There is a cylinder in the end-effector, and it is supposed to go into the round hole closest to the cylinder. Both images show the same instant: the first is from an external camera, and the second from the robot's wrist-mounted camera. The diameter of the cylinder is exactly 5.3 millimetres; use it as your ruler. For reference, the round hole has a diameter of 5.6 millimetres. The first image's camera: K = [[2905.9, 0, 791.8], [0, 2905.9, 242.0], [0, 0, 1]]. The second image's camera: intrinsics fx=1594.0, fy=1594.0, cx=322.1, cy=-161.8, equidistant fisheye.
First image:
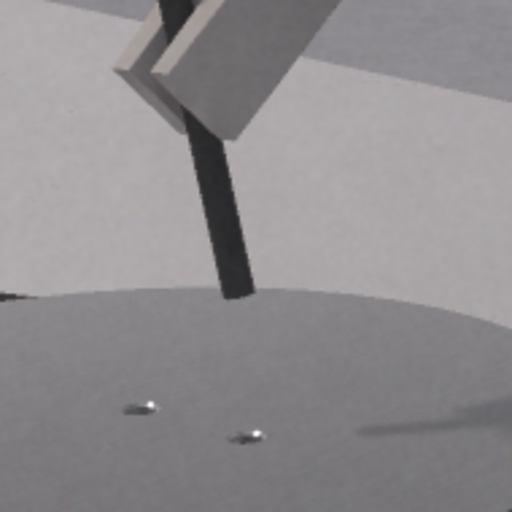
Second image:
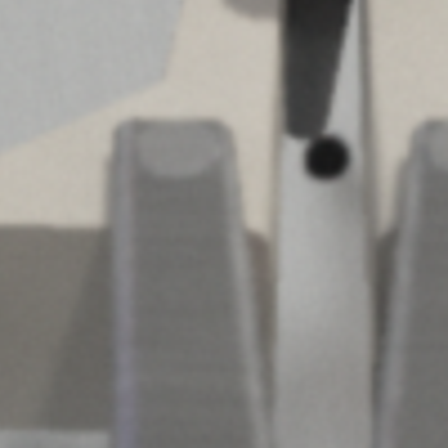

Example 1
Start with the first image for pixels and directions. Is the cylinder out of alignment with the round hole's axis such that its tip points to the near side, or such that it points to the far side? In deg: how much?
near side, 3.9°
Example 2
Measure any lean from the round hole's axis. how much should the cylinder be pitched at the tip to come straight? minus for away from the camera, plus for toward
-3.9°
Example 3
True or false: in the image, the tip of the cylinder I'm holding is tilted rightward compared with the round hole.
True
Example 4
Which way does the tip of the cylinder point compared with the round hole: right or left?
Right
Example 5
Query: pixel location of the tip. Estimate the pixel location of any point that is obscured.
[239, 295]
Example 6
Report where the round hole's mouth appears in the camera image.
[246, 437]
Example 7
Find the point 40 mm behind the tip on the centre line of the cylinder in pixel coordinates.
[186, 53]
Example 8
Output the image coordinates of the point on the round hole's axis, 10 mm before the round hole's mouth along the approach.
[243, 379]
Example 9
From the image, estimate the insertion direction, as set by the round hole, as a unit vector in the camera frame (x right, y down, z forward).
[0.00, 0.96, 0.27]
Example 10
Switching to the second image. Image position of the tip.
[303, 115]
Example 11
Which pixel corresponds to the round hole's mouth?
[325, 157]
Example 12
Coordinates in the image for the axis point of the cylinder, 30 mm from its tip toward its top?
[318, 8]
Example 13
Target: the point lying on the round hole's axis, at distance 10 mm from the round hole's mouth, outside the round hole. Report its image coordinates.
[317, 140]
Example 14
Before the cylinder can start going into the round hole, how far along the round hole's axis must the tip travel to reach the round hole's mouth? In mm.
24 mm
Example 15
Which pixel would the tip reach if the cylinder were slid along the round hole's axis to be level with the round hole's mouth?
[325, 158]
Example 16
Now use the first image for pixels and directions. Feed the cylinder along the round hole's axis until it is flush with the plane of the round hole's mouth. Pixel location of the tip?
[246, 437]
